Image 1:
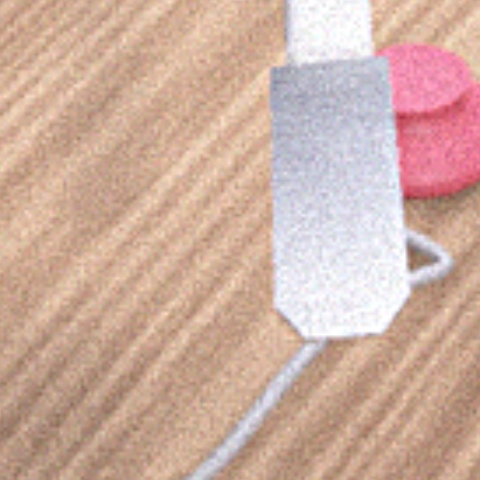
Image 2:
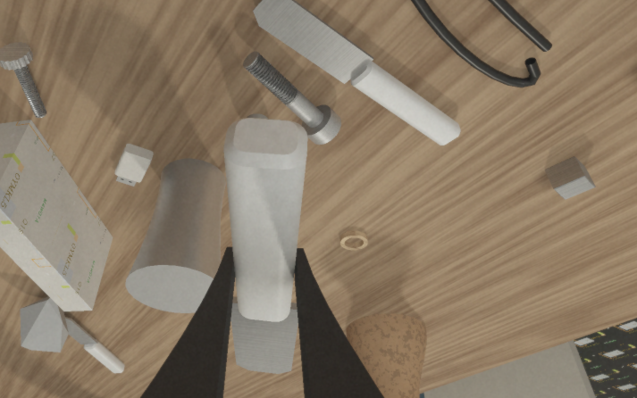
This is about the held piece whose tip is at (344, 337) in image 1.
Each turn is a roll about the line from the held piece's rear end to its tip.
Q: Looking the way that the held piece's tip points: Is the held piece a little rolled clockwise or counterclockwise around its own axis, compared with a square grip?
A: Clockwise
